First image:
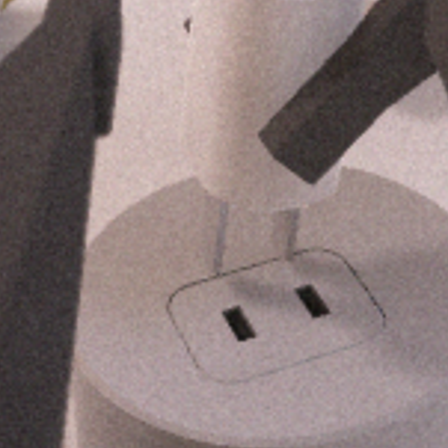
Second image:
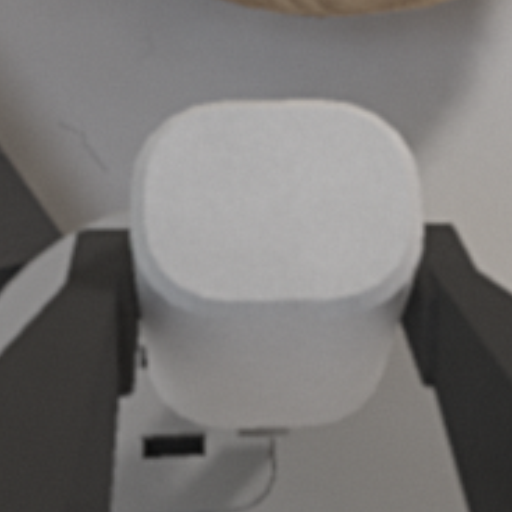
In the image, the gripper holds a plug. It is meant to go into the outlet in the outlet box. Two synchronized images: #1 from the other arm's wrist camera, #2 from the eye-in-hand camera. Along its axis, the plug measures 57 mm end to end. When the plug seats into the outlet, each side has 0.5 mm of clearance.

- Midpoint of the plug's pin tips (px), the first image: (246, 258)
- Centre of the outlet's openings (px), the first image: (275, 312)
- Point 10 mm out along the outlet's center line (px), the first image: (274, 262)
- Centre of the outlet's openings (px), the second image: (172, 399)
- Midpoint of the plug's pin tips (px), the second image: (261, 383)
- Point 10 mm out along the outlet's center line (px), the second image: (170, 364)
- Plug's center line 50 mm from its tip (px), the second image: (275, 229)
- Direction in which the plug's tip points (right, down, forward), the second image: [-0.08, 0.42, 0.91]
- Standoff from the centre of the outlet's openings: 3 mm
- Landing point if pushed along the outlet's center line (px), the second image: (260, 392)
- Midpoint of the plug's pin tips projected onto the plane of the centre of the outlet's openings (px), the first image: (246, 271)

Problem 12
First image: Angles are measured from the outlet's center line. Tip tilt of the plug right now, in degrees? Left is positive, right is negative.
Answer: +8.0°

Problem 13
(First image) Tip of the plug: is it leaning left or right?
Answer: Left.

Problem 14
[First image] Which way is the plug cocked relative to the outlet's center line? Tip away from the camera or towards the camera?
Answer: Towards

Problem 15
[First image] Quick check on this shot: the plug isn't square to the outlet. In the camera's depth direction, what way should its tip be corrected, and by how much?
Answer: Away from the camera, 2.7°

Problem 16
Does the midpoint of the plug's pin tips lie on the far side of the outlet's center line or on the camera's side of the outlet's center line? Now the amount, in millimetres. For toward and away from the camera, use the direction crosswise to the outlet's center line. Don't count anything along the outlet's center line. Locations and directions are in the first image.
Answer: Far side, 11 mm

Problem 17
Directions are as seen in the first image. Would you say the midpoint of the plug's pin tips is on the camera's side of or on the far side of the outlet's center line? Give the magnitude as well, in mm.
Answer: Far side, 11 mm

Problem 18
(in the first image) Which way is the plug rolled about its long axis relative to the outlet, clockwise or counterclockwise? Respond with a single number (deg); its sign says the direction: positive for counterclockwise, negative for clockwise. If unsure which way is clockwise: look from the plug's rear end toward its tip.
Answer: -1.1
